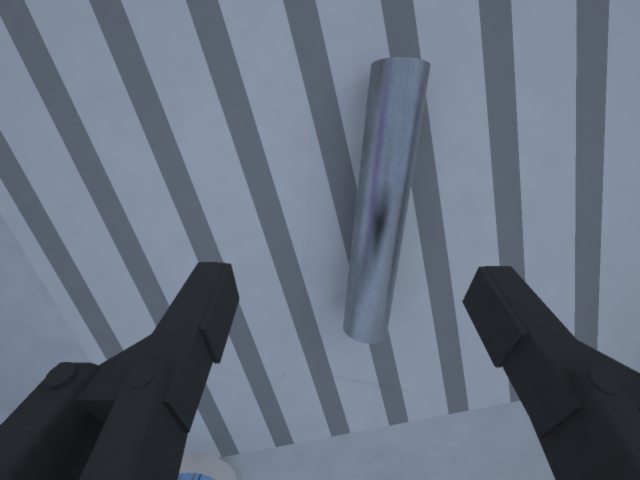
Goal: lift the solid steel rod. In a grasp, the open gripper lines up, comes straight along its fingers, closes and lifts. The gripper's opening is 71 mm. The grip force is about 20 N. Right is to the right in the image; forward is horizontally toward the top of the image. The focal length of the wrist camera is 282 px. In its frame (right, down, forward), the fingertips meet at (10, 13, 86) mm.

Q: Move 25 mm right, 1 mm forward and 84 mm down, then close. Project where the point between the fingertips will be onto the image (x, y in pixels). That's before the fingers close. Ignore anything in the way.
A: (379, 218)

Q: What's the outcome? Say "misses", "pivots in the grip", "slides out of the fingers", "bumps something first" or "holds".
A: holds
